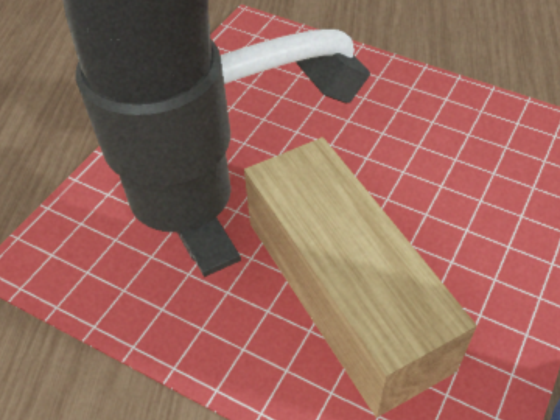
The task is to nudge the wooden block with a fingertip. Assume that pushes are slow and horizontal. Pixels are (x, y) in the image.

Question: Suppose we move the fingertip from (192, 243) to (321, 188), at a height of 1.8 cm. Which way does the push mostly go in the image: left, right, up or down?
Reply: right

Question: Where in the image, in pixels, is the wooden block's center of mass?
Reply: (347, 268)

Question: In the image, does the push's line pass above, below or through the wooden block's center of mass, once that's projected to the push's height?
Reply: Above it

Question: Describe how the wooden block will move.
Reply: It slides, and turns clockwise by about 30° (seen from above).
